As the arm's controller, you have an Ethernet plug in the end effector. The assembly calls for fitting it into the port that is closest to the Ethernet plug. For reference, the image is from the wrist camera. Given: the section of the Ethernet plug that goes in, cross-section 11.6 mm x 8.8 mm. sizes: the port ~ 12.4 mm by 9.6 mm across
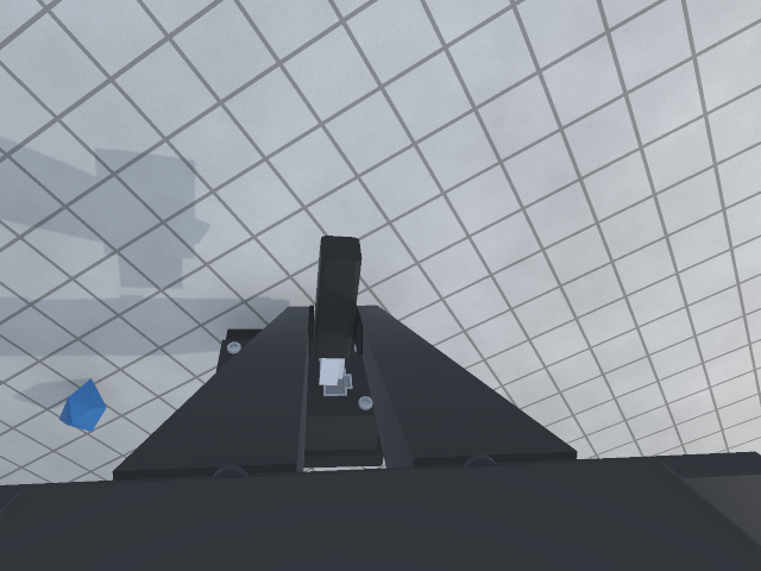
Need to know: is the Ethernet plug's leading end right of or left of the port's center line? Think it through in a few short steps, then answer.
Tip at [327, 374], port at [334, 381]
Gap along the axis ≈ 6.7 mm
Pushed straight in, it lands at [327, 386]
Its miss has a component of 7.3 px left
Scale that way ≈ 2.56 px/mm
Offset = 7.3 / 2.56 = 2.9 mm
So: Left
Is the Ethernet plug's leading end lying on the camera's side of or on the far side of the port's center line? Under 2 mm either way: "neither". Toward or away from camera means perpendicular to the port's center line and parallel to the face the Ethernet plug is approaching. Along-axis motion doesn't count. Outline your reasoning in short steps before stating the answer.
Tip at [327, 374], port at [334, 381]
Gap along the axis ≈ 6.7 mm
Pushed straight in, it lands at [327, 386]
Its miss has a component of 4.9 px towards the camera
Scale that way ≈ 1.96 px/mm
Offset = 4.9 / 1.96 = 2.5 mm
So: Camera's side
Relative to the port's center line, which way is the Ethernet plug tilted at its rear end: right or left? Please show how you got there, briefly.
Tip at [327, 374]
50 mm back along its center line: [339, 265]
If it were straight, that would be at [333, 269]
The difference has a component of 5.5 px right
At about 3.05 px/mm, that's 5.5 / 3.05 = 1.8 mm
Its rear end leans asin(1.8 / 50) = 2° that way, so its tip points left
So: Right
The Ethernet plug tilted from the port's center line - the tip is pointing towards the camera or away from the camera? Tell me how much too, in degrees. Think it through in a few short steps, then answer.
If it were straight, the Ethernet plug would be seen about 42° from end-on
It's seen about 46° from end-on
Its rear end leans 46 - 42 = 4° away from the camera, so its tip points towards the camera
So: Towards, 4°
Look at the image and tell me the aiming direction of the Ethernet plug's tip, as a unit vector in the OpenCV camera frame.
[-0.13, 0.82, 0.55]
